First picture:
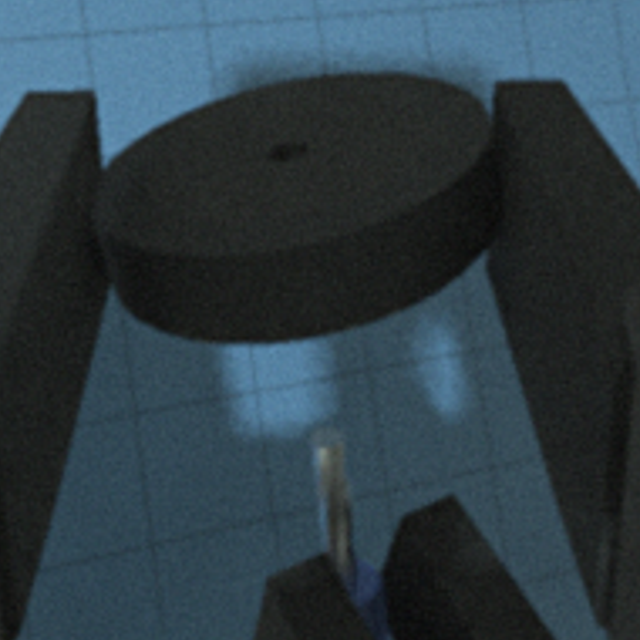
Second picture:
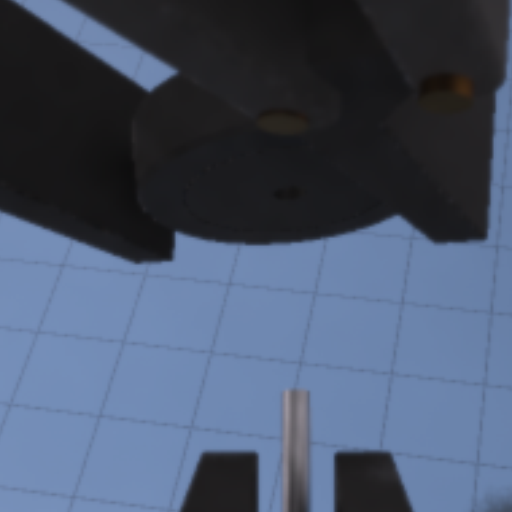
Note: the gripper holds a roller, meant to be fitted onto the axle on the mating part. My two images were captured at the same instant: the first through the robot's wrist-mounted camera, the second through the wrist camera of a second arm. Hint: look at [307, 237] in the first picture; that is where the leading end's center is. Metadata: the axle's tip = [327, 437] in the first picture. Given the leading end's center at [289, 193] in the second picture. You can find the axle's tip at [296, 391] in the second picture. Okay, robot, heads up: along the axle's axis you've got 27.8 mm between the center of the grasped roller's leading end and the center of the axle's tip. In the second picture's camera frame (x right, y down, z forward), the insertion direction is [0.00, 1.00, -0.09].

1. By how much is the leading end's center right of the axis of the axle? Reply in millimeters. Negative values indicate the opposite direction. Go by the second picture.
-0.9
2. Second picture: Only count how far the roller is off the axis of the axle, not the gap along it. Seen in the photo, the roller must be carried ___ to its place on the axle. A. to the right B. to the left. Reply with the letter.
A
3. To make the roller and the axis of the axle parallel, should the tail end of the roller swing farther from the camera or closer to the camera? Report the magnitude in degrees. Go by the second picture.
Closer, 3 deg
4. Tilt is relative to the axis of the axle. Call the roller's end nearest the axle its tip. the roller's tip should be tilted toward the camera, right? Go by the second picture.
no
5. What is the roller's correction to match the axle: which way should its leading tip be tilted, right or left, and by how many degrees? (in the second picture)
Left, 5 degrees
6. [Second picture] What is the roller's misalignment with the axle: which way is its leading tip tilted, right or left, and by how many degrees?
Right, 5 degrees
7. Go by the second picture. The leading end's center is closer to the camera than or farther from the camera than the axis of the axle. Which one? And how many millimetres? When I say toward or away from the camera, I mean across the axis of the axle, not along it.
Closer, 2.1 mm
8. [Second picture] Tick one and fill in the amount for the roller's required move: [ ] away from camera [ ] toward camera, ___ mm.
Away from camera, 2.1 mm
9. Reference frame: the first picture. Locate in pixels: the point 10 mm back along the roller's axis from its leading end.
[288, 154]
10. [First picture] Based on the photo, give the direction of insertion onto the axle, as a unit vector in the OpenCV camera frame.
[0.10, 0.92, 0.39]
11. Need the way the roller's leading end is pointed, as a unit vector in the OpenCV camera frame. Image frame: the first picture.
[0.20, 0.90, 0.39]
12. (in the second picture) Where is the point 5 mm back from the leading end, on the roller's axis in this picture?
[286, 159]
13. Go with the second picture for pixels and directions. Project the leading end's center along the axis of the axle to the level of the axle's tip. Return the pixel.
[289, 389]
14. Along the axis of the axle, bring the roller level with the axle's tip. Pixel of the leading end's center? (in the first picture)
[329, 449]
